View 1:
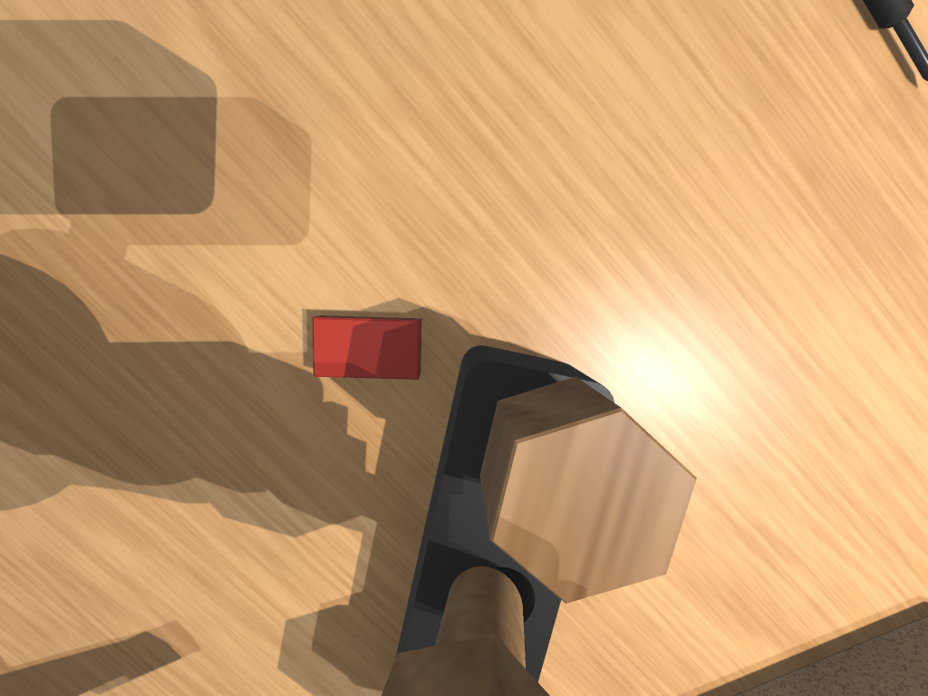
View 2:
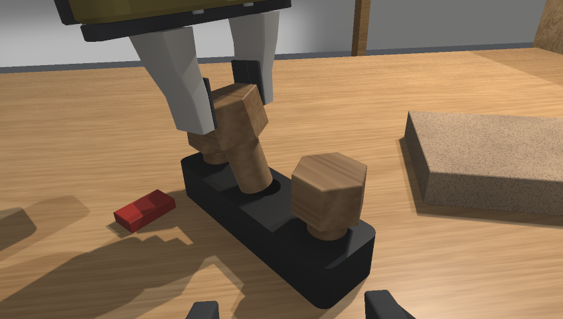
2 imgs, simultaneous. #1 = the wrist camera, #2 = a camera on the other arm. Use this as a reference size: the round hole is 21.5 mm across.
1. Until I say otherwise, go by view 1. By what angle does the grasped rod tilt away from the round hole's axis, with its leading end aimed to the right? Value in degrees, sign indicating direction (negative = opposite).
+8
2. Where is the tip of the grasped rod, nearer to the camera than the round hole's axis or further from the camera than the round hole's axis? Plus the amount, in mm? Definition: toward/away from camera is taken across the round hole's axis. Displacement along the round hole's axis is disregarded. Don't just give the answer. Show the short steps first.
View 1: leading end at [484, 605], round hole at [499, 599]
View 2: leading end at [256, 183], round hole at [264, 186]
Let g be the gap along the axis, d the offset away from view 1's camera, and s the offset to the right in view 1
s ≈ -4.3 mm
In view 1 it looks 0.8 mm out along the axis: 0.7 g + 0.71 d + 0.02 s = 0.8
In view 2 it looks 2.4 mm out along the axis: 0.83 g - 0.3 d + 0.46 s = 2.4
Solving: g = 4.2 mm, d = -2.9 mm
Answer: 2.9 mm nearer
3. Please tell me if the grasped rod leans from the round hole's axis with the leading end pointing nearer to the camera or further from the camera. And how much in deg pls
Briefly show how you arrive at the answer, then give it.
If it were straight, the grasped rod would be seen about 45° from end-on
It's seen about 33° from end-on
Its tail end leans 45 - 33 = 12° nearer to the camera, so its leading end points further from the camera
Answer: 12 degrees further
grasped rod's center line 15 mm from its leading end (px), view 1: [480, 648]
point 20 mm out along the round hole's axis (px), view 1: [510, 672]
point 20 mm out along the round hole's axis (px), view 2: [262, 158]
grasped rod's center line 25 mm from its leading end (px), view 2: [243, 148]
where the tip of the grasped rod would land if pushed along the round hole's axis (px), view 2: [256, 188]
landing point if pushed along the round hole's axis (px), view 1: [483, 593]
